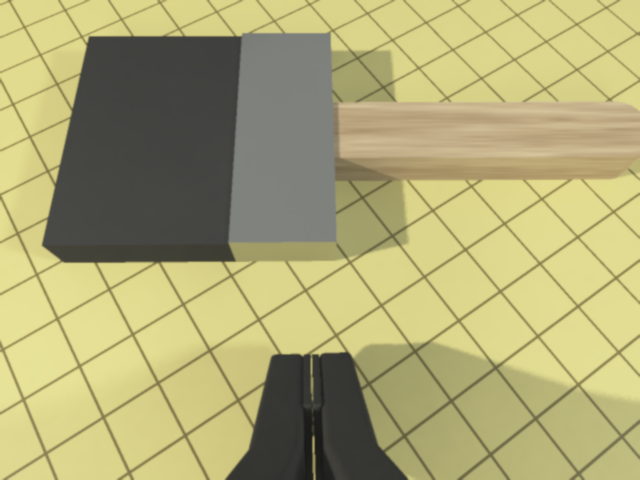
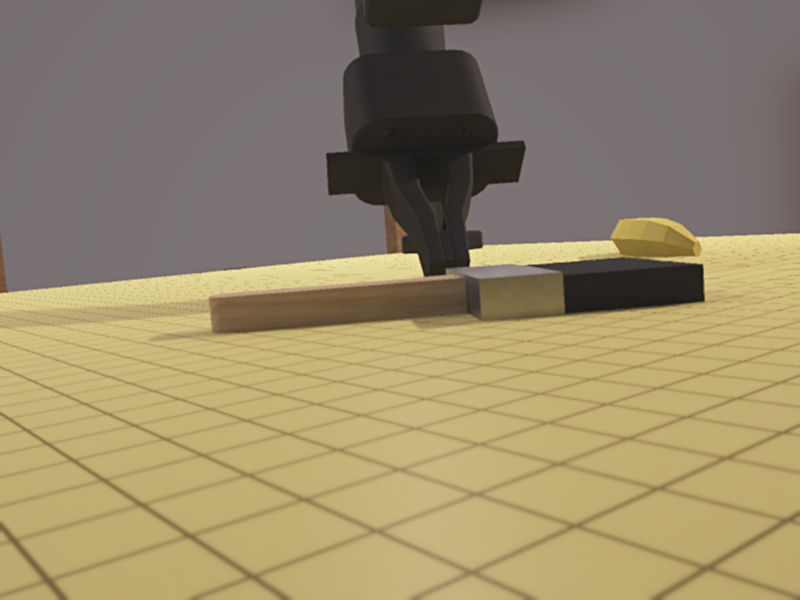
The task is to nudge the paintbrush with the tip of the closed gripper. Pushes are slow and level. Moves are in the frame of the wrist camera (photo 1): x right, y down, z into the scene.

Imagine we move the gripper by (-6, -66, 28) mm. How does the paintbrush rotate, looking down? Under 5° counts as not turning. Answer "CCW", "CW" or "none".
none
